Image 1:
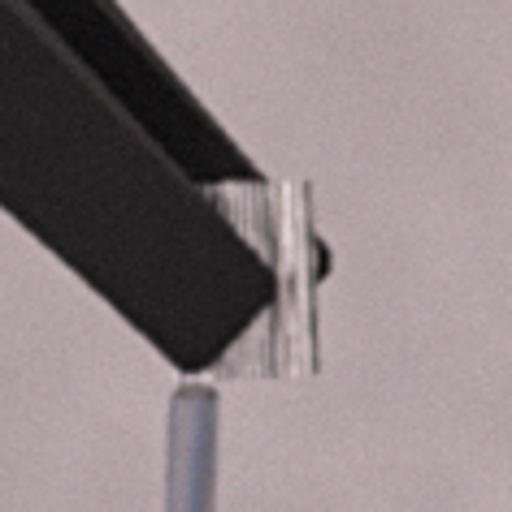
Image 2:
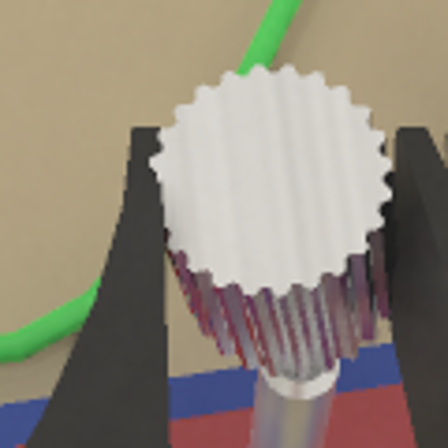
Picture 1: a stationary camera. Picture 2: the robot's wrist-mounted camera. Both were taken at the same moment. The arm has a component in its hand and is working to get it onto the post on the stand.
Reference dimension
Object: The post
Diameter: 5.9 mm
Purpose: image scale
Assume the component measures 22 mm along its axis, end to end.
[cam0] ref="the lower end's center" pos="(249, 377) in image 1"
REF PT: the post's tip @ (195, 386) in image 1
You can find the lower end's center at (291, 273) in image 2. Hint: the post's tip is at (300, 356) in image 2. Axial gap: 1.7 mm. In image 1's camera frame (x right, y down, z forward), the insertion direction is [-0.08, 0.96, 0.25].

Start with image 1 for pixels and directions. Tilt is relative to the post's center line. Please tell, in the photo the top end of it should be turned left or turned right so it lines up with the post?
right
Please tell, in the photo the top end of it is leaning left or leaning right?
left
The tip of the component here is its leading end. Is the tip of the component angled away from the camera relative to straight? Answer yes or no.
no
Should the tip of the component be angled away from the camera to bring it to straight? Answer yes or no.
yes
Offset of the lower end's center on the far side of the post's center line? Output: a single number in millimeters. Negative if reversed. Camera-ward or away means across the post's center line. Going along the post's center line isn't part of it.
-1.4
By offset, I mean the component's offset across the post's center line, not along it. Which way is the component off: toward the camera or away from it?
Toward the camera, 1.4 mm.
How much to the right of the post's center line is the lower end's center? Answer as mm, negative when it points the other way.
5.8
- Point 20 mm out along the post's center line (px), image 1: (202, 210)
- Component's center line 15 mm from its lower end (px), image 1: (242, 242)
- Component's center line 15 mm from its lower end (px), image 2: (276, 209)
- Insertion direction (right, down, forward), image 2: [0.00, 0.50, 0.87]
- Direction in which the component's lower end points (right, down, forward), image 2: [0.13, 0.37, 0.92]
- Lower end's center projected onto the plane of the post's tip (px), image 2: (290, 282)
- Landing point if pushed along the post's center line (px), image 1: (248, 391)
